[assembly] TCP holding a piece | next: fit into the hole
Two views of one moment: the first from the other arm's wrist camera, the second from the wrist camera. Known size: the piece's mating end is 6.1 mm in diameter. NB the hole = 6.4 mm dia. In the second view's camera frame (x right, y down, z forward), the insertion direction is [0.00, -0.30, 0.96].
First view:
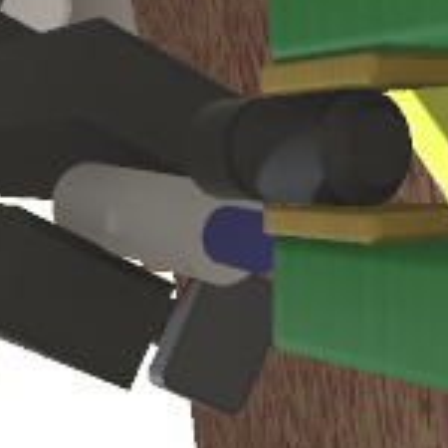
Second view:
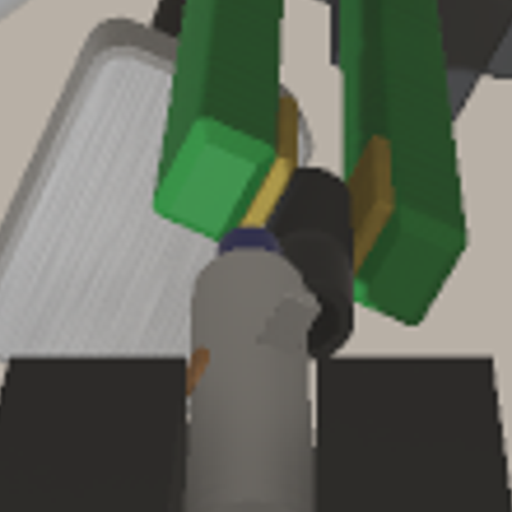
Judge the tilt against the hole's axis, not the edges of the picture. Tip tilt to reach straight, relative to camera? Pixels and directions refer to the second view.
5° away from the camera.
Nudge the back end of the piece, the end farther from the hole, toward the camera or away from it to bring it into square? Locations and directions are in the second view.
Toward the camera
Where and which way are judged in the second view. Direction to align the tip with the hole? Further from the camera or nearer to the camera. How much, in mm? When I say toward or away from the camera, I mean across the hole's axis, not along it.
further, 9.3 mm
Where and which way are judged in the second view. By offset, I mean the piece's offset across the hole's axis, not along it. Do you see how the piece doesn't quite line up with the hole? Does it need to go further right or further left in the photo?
It needs to go further right.
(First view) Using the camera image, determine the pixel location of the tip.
[264, 243]
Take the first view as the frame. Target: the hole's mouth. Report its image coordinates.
[224, 150]
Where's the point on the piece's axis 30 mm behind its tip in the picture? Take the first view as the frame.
[120, 210]
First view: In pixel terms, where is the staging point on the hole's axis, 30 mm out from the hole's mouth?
[95, 152]
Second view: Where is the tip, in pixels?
[248, 251]
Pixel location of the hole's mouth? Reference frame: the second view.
[307, 322]
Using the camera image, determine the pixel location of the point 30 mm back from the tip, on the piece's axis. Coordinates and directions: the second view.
[249, 476]
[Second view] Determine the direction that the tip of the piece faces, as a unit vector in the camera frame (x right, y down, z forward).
[-0.04, -0.37, 0.93]
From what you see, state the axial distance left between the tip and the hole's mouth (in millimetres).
3.0 mm
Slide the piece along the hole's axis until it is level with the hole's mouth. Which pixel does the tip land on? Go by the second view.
[249, 234]
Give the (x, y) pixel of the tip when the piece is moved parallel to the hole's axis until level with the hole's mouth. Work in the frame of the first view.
[280, 245]
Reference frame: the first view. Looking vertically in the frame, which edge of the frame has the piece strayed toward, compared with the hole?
The bottom edge
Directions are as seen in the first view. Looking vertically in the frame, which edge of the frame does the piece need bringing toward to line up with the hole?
The top edge
